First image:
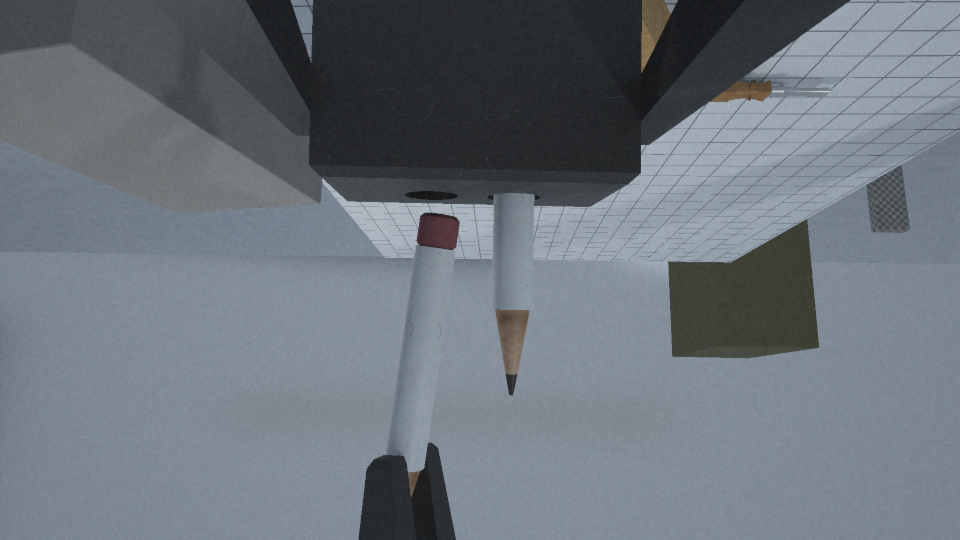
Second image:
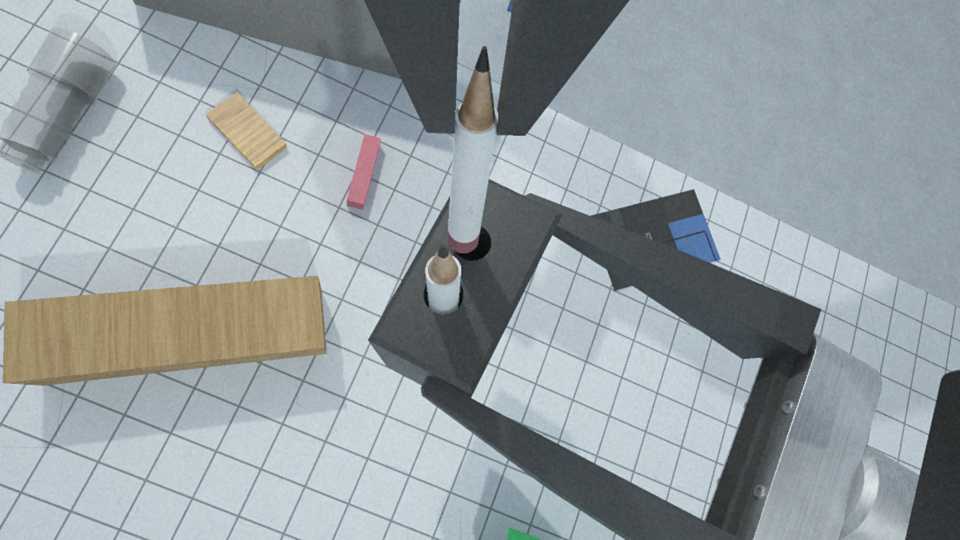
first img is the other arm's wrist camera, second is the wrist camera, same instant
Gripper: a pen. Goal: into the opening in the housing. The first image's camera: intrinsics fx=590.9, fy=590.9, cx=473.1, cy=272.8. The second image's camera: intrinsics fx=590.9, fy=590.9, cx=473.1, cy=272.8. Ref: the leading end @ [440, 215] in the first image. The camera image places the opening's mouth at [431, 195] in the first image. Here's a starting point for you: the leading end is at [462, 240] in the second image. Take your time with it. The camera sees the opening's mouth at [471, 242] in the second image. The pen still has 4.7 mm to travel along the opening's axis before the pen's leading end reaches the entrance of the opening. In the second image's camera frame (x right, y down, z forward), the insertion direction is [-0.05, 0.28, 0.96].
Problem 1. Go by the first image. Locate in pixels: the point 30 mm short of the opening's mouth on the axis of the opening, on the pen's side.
[428, 311]
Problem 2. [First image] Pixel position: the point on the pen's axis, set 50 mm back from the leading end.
[413, 403]
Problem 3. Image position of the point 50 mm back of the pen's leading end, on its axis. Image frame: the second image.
[472, 155]
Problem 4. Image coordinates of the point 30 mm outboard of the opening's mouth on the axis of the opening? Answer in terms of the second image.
[476, 209]
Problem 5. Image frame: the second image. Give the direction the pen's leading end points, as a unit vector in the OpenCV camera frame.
[-0.07, 0.40, 0.91]
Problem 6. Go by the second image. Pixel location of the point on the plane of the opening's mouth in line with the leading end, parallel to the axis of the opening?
[462, 245]
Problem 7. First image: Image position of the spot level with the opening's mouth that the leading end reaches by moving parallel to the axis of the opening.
[440, 197]
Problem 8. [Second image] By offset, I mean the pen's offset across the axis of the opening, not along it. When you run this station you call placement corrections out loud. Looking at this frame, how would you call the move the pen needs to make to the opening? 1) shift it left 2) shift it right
2
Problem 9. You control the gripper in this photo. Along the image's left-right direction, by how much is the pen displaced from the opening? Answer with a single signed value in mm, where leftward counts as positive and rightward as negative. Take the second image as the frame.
+3.2 mm
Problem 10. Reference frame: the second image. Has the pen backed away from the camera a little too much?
No
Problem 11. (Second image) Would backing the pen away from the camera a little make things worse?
No
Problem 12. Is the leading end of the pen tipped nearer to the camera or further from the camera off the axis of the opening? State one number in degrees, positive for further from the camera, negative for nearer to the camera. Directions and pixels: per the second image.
-8
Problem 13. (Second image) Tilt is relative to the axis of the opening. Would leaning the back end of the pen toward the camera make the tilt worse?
No
